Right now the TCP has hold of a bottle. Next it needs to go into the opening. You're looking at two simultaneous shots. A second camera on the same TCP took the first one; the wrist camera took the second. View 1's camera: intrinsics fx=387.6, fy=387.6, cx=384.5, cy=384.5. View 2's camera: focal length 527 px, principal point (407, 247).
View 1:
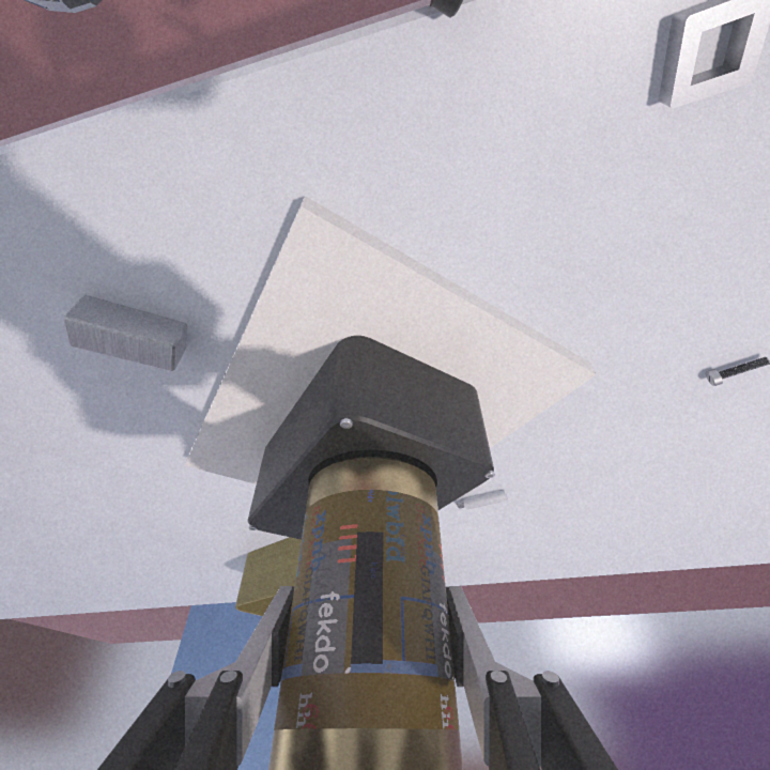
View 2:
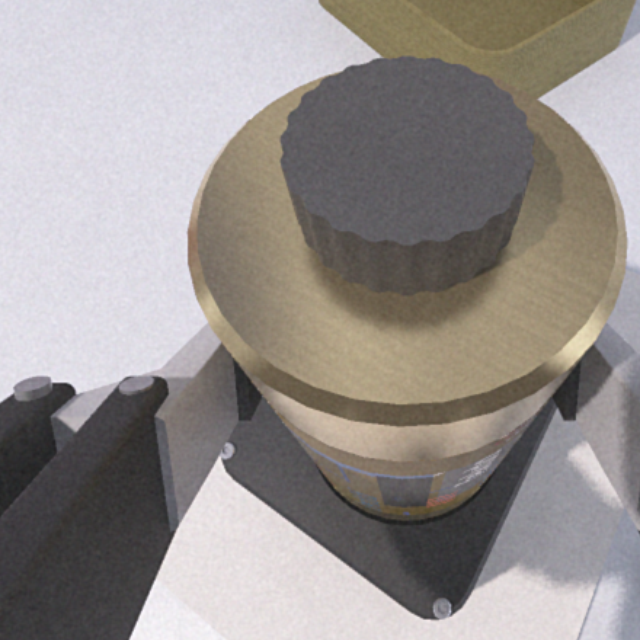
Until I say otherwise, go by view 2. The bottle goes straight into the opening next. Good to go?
Yes. It's lined up and straight, so guide it straight in.
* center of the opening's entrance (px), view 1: (373, 485)
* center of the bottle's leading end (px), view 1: (372, 488)
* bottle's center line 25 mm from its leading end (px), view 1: (371, 537)
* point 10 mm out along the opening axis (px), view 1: (372, 503)
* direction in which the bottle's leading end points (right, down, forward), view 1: [0.00, -0.74, 0.68]
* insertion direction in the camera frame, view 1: [0.00, -0.74, 0.68]
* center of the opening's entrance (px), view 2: (407, 414)
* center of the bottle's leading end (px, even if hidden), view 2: (407, 412)
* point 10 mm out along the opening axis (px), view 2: (406, 405)
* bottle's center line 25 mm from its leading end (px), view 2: (407, 389)
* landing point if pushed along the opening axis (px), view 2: (407, 414)
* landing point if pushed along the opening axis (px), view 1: (372, 485)
